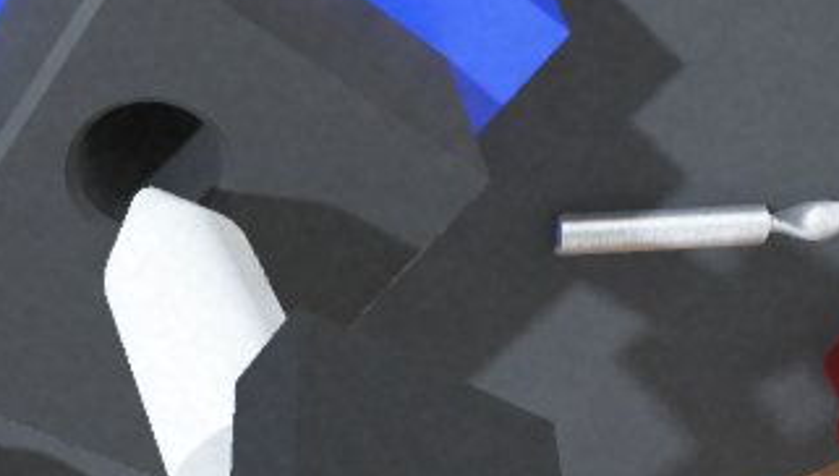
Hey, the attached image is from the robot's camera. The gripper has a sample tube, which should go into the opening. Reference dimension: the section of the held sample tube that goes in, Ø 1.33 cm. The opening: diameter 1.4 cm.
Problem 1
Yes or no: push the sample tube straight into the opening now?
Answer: No. Tilt the sample tube's tail end 10° to the left and 4° away from the viewer, pivoting on its tip. Then push it straight in.
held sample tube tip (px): [150, 203]
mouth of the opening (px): [150, 174]
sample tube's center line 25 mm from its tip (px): [218, 367]
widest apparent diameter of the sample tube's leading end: 36 px
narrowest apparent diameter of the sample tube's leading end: 31 px
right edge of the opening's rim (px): [224, 170]
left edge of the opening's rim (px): [76, 179]
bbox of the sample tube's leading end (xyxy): [132, 187, 167, 219]
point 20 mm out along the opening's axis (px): [163, 314]
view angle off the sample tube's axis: 33°
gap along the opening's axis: 4.7 mm
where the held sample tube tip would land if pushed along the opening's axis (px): [147, 173]
